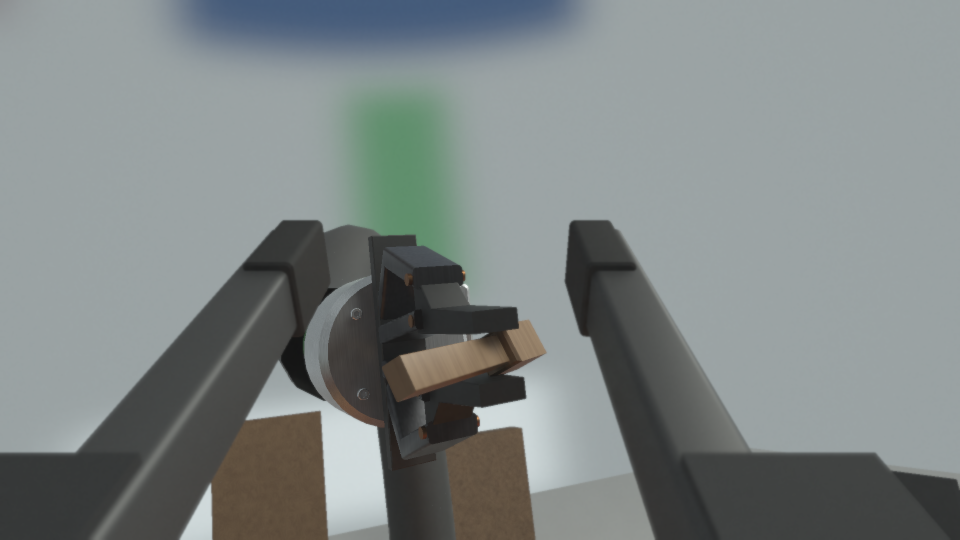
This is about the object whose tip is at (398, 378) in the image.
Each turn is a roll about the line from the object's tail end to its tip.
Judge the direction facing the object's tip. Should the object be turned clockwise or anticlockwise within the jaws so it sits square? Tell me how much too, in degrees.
clockwise, 24°
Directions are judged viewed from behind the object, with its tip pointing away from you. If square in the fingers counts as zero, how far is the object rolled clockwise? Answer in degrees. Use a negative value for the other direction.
+24
